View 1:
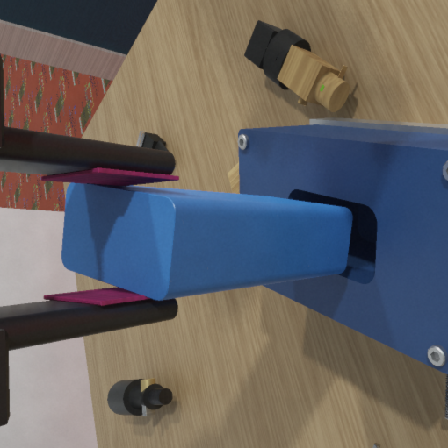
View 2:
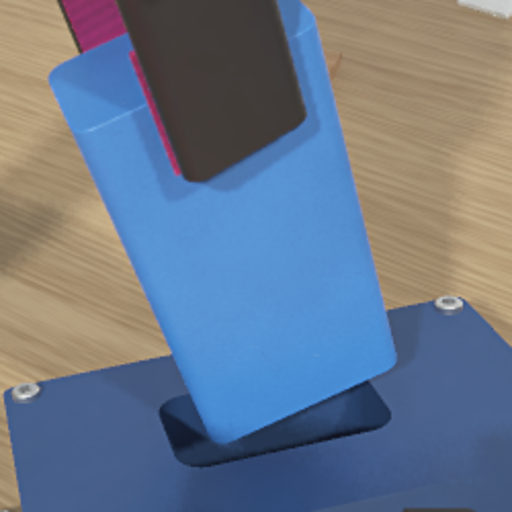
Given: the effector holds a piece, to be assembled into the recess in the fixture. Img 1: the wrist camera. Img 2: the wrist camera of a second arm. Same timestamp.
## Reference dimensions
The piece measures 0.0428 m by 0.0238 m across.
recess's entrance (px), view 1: x=327, y=234
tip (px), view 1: x=299, y=232
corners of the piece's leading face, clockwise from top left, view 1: x=258, y=194, x=354, y=208, x=345, y=275, x=251, y=254
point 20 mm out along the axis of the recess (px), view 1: x=286, y=243
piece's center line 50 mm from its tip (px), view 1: x=203, y=234
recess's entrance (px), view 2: x=272, y=412
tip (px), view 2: x=288, y=370
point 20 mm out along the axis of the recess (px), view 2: x=266, y=334
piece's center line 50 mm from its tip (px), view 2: x=226, y=193
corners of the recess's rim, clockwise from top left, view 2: x=153, y=401, x=353, y=359, x=400, y=424, x=180, y=472
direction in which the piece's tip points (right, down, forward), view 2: [0.31, 0.64, 0.70]
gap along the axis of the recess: 10.9 mm
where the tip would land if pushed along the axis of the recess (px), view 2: x=291, y=412
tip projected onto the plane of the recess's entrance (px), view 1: x=321, y=228
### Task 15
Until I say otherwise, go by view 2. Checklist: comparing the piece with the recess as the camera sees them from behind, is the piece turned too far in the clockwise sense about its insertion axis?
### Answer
No
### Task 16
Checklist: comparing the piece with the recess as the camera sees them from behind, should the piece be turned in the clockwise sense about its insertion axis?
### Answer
Yes
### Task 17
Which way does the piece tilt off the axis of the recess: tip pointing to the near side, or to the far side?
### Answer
far side
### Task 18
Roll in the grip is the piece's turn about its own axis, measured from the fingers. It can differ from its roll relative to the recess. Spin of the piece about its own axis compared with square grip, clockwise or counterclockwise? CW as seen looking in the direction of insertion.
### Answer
clockwise
